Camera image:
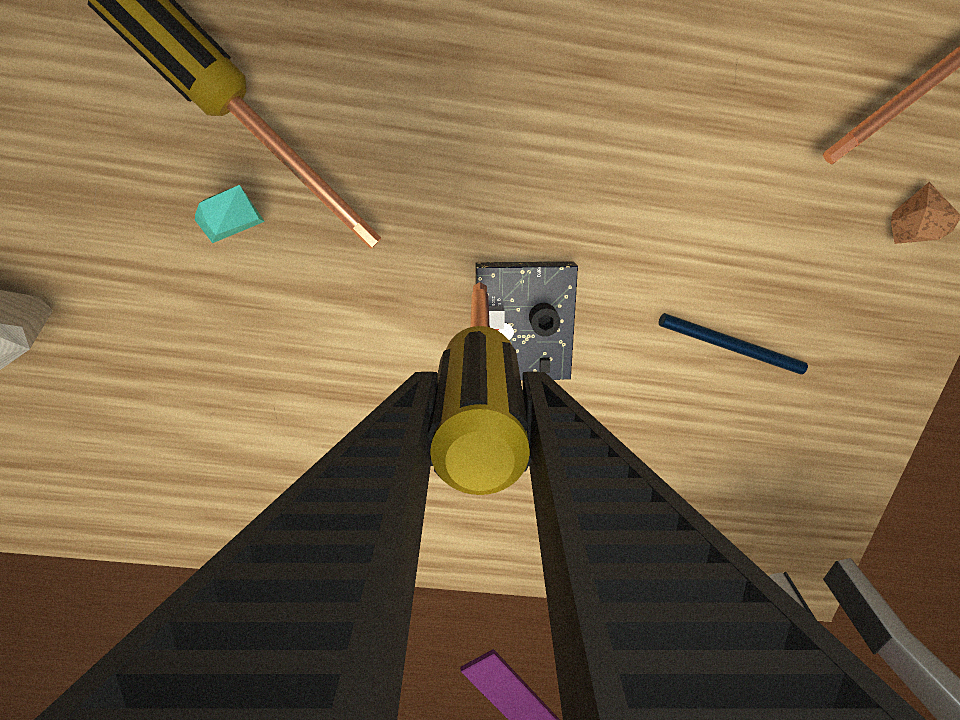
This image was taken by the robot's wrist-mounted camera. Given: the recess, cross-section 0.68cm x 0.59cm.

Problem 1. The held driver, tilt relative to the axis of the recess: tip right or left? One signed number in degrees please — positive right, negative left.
2
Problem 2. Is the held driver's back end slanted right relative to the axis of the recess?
no
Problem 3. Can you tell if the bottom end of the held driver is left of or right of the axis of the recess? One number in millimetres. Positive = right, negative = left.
-19.8
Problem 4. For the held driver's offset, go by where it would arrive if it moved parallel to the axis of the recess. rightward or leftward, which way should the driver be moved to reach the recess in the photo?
rightward
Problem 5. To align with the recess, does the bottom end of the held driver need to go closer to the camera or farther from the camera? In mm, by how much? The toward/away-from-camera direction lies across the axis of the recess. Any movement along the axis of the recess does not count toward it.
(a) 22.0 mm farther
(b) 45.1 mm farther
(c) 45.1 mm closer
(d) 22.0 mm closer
a
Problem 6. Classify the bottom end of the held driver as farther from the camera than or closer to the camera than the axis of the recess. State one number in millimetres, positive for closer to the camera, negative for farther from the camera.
22.0
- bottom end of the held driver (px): (480, 289)
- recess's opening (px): (545, 322)
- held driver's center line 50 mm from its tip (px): (480, 334)
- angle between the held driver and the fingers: 0°
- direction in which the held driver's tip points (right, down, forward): [0.00, -0.38, 0.93]
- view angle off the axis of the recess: 20°
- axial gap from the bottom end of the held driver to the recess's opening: 2.4 mm
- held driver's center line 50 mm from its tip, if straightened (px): (487, 333)
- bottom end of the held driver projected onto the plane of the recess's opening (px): (479, 287)
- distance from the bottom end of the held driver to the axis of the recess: 29.6 mm
